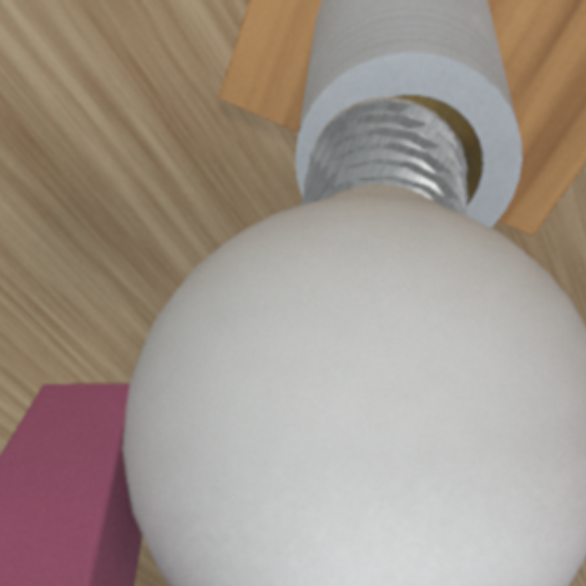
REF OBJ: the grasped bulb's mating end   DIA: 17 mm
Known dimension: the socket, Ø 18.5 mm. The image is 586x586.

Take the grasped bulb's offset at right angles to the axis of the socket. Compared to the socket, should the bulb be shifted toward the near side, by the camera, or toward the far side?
Toward the far side, 6 mm.
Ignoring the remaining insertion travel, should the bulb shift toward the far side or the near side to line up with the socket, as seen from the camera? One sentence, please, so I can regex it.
It should shift toward the far side.
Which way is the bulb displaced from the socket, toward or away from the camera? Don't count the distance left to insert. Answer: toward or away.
toward
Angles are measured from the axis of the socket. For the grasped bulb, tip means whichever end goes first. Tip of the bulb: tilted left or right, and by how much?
Right by 2°
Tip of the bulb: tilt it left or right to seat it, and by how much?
Left by 2°
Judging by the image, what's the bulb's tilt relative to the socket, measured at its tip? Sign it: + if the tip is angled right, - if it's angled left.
2°
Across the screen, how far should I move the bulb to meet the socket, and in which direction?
2 mm to the right
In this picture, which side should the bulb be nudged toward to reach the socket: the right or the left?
It should be nudged toward the right.
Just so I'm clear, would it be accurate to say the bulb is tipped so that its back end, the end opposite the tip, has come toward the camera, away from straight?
No
